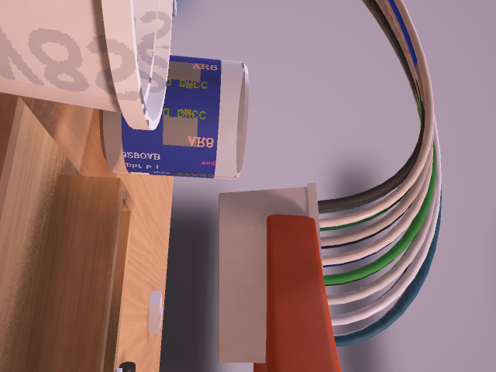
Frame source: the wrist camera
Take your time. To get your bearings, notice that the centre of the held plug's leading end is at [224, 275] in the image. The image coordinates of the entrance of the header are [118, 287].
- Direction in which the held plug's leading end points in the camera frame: [-0.98, 0.07, 0.18]
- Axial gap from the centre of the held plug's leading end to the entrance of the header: 23.1 mm
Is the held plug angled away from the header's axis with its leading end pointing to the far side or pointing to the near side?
Far side
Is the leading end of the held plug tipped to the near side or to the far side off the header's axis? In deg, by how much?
18° to the far side
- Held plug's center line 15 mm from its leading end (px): [288, 272]
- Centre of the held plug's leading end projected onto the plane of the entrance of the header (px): [121, 271]
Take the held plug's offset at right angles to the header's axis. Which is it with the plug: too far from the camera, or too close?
Too far from the camera, 2.9 mm.
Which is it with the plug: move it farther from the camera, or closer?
Move it closer to the camera, 2.9 mm.
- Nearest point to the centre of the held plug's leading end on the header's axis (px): [224, 289]
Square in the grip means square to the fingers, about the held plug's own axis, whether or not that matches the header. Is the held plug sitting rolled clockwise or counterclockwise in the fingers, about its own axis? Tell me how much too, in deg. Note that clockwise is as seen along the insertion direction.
28° counterclockwise
